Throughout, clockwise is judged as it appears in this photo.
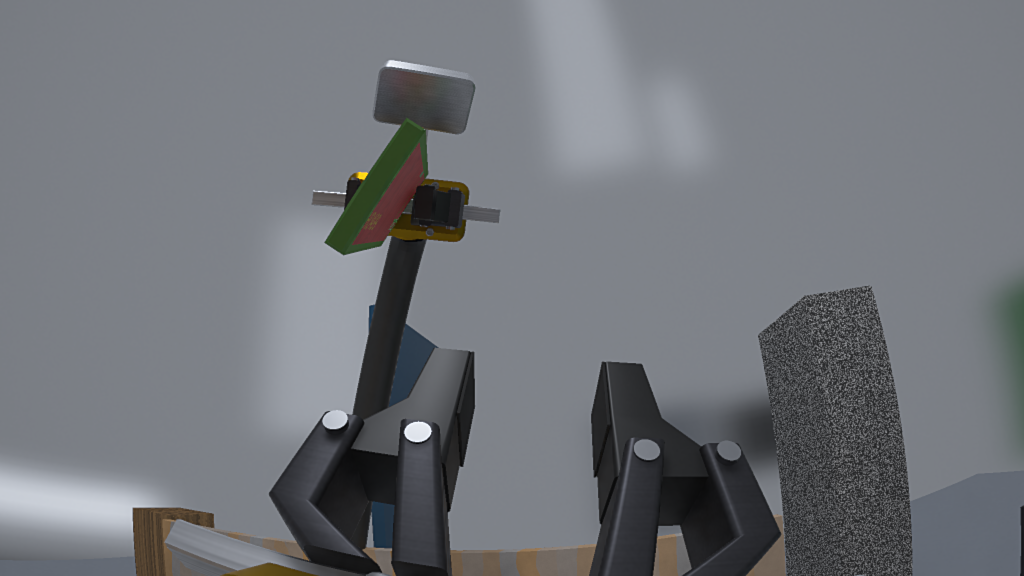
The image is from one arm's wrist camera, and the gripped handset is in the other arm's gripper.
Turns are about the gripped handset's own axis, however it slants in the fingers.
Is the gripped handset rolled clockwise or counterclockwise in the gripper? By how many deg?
clockwise, 27 degrees
